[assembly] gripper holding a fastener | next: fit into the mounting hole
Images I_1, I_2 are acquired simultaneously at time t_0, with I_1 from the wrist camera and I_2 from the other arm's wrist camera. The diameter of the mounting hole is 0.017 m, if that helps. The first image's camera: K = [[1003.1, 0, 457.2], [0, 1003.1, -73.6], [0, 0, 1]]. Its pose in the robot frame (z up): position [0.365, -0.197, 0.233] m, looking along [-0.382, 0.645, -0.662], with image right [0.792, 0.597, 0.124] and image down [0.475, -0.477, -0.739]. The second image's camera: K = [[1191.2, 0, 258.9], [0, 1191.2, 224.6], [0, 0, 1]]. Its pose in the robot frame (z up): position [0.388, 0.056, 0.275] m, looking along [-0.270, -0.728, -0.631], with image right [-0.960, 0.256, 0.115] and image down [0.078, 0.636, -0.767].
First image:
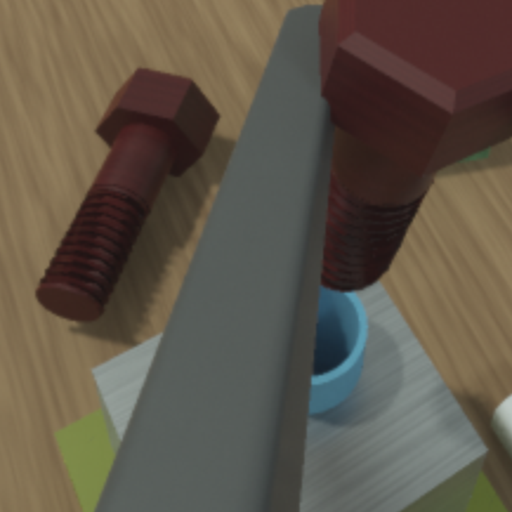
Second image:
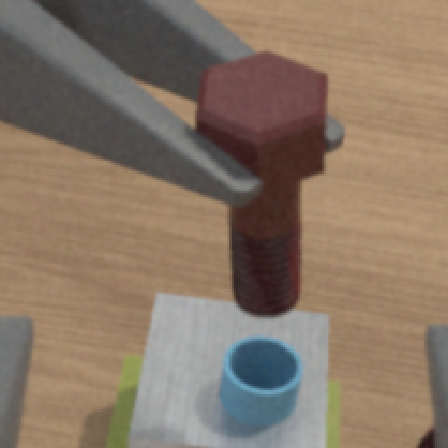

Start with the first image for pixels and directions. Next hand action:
Swing the fastener's rear end 9° left and 3° away from the camera, pivoting on its tip. Shift the fastener 4 mm left. Then push it straight in.

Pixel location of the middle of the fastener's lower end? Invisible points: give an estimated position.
[343, 245]

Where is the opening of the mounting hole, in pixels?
[310, 327]

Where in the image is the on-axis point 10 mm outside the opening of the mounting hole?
[311, 298]

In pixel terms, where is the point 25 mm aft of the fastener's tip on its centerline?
[380, 159]

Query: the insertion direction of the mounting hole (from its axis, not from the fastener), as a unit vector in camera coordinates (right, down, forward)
[-0.12, 0.74, 0.66]

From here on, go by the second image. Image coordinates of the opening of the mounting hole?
[263, 364]

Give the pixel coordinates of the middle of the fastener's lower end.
[266, 294]

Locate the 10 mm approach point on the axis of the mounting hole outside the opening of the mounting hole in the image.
[268, 335]

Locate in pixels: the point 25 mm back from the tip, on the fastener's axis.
[265, 216]

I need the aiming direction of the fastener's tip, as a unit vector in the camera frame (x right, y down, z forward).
[0.02, 0.71, 0.71]

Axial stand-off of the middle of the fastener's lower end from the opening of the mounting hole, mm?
27 mm

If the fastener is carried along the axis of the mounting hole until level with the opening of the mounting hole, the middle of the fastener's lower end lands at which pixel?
[253, 374]

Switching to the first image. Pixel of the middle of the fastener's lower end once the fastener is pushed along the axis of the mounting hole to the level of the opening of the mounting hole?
[335, 327]
